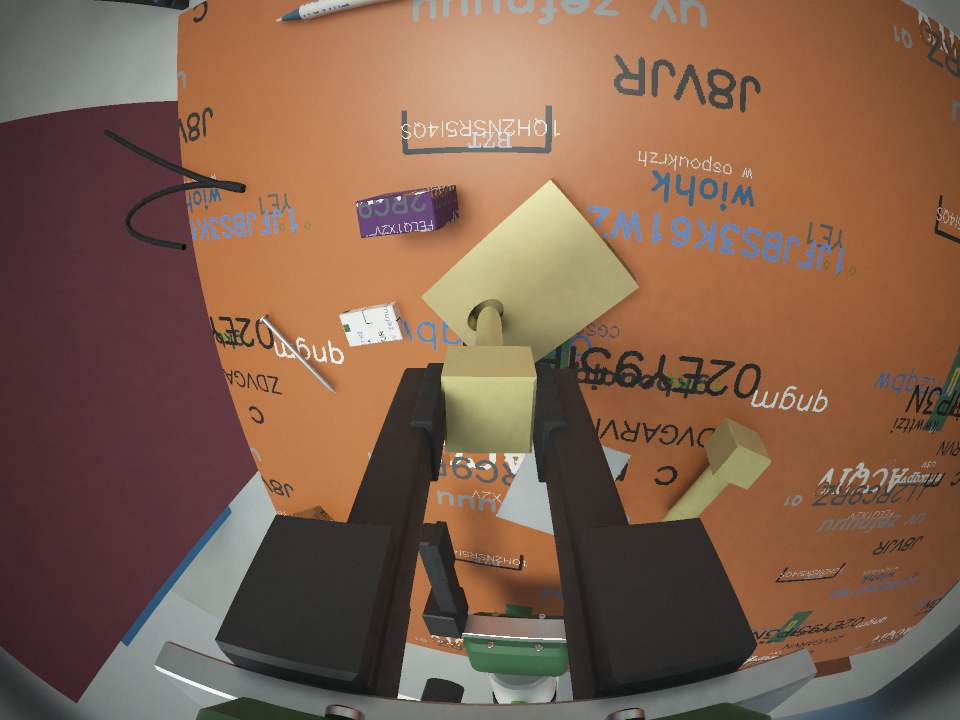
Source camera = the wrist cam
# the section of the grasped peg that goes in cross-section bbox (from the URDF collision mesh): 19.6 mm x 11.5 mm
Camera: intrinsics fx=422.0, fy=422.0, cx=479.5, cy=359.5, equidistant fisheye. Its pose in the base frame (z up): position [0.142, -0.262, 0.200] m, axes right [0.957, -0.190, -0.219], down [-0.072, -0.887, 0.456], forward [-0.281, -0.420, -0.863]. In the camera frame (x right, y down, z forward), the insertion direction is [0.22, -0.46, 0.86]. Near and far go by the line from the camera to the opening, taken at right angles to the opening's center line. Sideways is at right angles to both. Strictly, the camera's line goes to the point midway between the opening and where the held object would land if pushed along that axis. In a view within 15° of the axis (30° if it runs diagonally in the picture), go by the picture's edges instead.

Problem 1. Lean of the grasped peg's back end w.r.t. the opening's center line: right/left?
right

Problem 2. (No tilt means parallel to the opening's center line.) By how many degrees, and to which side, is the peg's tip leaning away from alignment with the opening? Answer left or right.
9 degrees, left

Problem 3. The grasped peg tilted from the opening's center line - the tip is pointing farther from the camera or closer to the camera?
farther

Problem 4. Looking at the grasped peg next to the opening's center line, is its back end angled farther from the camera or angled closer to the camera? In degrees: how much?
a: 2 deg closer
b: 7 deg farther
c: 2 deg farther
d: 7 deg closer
d

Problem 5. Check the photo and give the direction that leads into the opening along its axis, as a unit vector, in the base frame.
[0.00, 0.00, -1.00]

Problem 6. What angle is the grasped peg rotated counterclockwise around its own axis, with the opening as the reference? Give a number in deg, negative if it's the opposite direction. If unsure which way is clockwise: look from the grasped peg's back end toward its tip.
47

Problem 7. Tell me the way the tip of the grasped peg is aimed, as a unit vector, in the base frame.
[-0.20, -0.01, -0.98]

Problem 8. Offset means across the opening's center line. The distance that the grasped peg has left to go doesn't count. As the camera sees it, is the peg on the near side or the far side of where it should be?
the far side

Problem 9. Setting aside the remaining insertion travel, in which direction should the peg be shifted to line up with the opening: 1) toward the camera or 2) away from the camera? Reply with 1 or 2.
1

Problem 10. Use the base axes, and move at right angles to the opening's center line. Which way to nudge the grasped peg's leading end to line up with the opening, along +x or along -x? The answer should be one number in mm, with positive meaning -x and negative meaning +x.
1.7

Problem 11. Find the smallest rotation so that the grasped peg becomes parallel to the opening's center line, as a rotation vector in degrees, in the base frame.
[0, -12, 0]
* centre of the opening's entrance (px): [485, 315]
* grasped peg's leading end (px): [489, 326]
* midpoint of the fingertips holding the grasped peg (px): [488, 390]
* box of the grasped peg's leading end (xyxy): [476, 306, 501, 345]
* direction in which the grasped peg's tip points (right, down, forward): [0.02, -0.42, 0.91]
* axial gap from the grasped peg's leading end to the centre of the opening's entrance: 2.9 mm
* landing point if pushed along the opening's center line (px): [490, 324]
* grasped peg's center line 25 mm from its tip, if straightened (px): [477, 349]
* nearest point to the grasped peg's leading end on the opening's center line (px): [484, 317]
